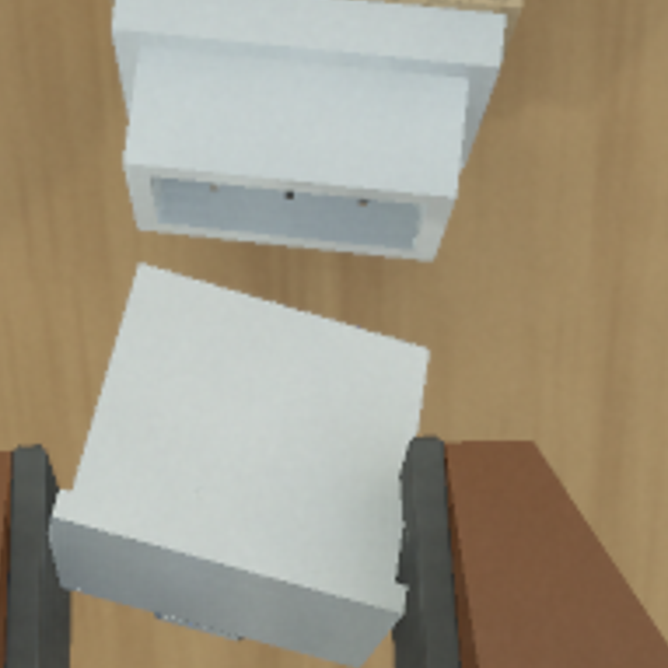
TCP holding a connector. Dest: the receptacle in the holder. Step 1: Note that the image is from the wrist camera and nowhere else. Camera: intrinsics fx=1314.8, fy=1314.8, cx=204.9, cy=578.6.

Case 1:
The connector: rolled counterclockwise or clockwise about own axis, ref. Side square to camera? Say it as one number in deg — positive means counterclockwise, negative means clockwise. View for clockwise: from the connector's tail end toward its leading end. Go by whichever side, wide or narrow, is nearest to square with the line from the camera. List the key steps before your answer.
Across its leading end, its midline runs from [130, 298] to [409, 381]
Square to the camera, that would run from [129, 309] to [413, 371]
So it's rolled about 6° clockwise
=> -6
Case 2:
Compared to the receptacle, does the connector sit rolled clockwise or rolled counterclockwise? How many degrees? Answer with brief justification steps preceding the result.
Across its leading end, its midline runs from [130, 298] to [409, 381]
Matched to the receptacle, that would run from [129, 315] to [415, 365]
So it's rolled about 10° clockwise
=> 10° clockwise
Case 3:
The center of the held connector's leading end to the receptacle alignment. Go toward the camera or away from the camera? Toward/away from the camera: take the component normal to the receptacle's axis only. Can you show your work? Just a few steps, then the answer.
Leading end at [271, 340], receptacle at [286, 214]
Gap along the axis ≈ 13.4 mm
Pushed straight in, it lands at [293, 165]
Its miss has a component of 49.8 px toward the camera
Scale that way ≈ 5.57 px/mm
Offset = 49.8 / 5.57 = 8.9 mm
=> away
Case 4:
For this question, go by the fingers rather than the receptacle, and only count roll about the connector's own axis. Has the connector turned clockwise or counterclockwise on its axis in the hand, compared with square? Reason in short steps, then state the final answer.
Across its leading end, its midline runs from [130, 298] to [409, 381]
Square in the fingers, that would run from [129, 320] to [417, 360]
So it's rolled about 13° clockwise
=> clockwise
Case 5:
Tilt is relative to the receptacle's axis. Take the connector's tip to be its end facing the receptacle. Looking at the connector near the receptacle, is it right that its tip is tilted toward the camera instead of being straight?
No
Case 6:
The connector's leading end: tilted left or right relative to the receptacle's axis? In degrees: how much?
4° right
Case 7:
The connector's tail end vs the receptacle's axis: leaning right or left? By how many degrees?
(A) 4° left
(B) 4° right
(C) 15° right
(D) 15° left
A
